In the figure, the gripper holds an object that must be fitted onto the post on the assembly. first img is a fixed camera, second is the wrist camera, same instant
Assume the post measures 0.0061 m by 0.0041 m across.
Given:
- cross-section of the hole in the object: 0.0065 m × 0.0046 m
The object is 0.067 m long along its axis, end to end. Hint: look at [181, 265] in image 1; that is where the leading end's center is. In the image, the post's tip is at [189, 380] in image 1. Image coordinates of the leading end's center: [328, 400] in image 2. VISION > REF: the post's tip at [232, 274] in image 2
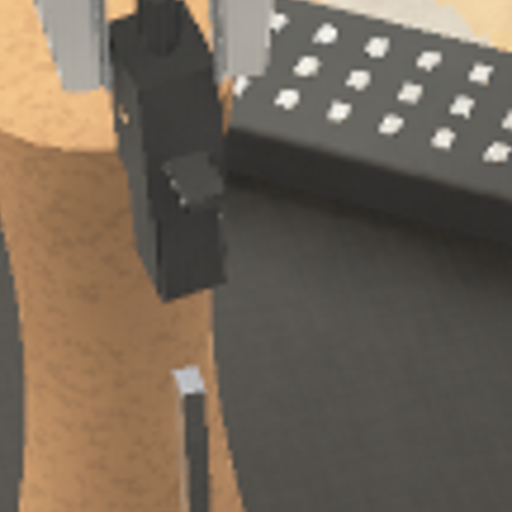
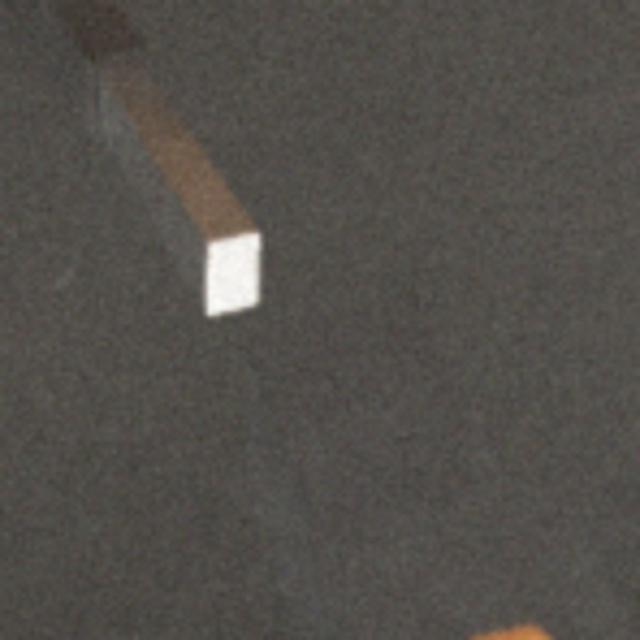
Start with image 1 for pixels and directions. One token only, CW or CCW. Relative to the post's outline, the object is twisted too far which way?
CCW
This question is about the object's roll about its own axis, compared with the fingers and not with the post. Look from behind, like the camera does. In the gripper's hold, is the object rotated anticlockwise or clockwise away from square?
It's rotated anticlockwise by 17 degrees.
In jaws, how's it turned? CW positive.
-17°
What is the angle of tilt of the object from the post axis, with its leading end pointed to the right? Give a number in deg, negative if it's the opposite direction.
1
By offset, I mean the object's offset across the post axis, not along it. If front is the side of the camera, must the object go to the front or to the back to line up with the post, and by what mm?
To the front, 2 mm.
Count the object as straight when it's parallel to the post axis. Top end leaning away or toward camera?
toward
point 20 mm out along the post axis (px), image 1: [184, 298]
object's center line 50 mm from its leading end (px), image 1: [162, 64]
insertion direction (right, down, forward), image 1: [0.04, 0.69, 0.72]
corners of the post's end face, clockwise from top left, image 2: [208, 244], [259, 232], [256, 304], [207, 315]
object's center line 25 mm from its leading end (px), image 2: [426, 620]
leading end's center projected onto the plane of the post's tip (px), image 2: [233, 255]
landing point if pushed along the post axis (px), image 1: [186, 373]
